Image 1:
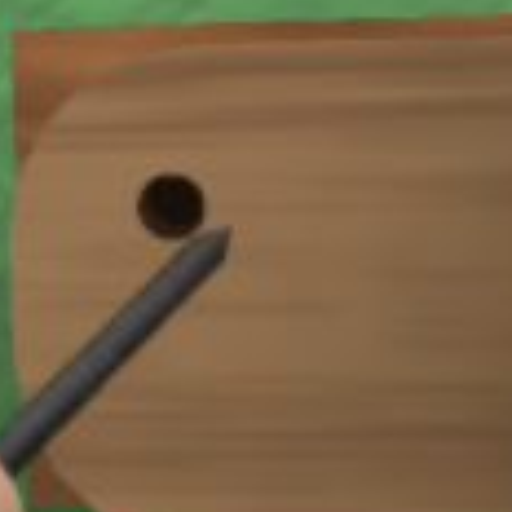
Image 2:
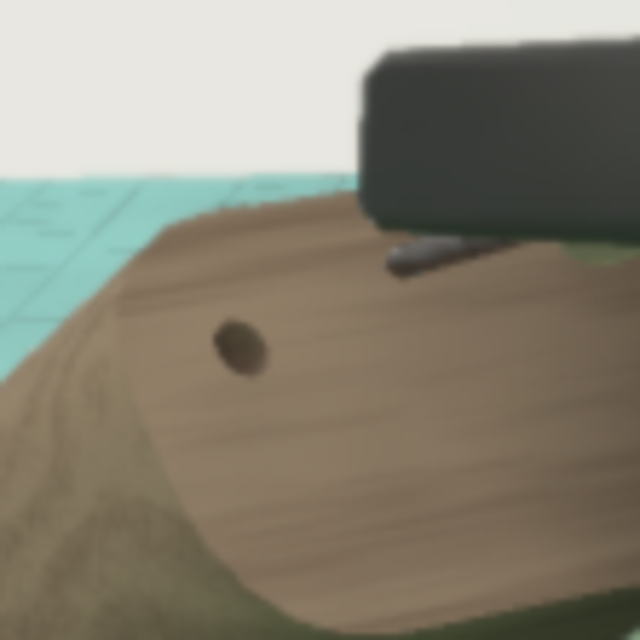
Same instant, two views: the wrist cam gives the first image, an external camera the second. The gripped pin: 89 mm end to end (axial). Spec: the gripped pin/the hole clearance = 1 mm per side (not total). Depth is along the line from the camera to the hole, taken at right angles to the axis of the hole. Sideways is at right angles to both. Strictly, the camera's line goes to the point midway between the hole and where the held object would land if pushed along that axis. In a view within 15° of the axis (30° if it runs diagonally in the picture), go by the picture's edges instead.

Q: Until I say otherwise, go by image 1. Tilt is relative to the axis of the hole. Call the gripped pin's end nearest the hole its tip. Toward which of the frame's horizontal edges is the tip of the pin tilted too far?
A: Toward the top edge
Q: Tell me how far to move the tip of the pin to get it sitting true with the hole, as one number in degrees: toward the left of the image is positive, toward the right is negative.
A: 21°
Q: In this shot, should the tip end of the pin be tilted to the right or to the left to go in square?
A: It should be tilted to the left.
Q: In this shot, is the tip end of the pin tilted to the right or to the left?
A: It's tilted to the right.
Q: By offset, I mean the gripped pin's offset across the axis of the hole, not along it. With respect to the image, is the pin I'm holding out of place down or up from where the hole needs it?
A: down
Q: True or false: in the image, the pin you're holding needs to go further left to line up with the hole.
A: True
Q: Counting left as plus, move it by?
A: 3.3 mm
